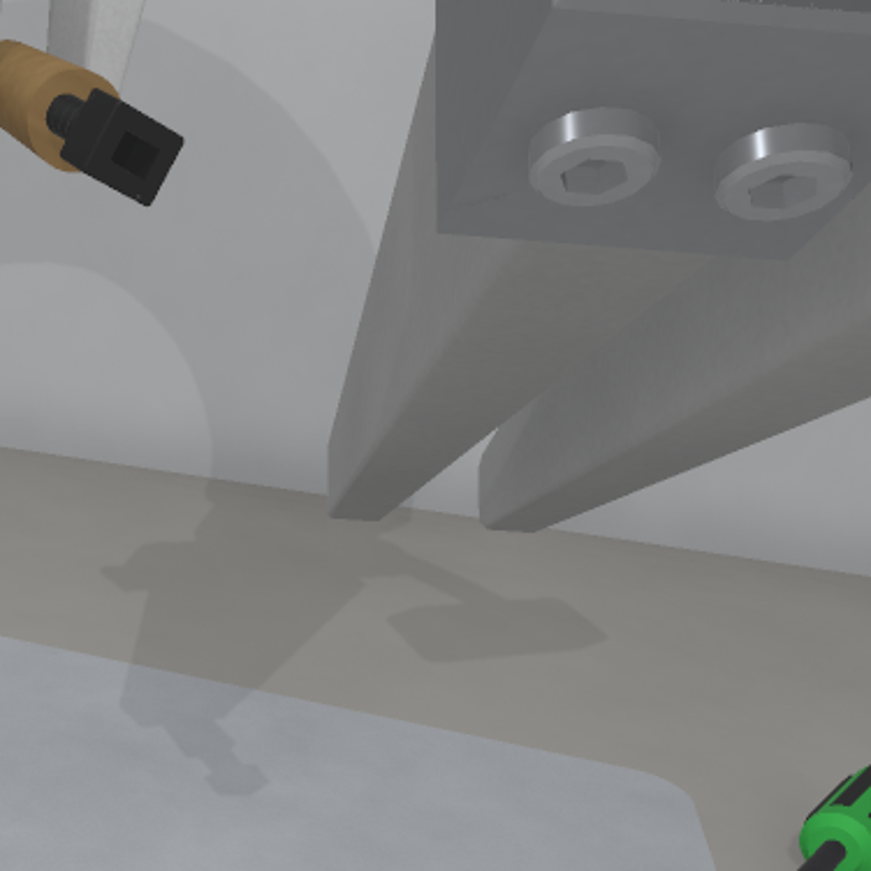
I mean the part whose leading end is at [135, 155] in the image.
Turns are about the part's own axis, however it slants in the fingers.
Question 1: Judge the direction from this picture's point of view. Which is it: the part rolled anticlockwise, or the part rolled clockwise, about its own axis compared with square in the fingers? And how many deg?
Clockwise, 20°
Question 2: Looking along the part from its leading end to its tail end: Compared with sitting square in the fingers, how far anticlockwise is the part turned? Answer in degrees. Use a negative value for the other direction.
-20
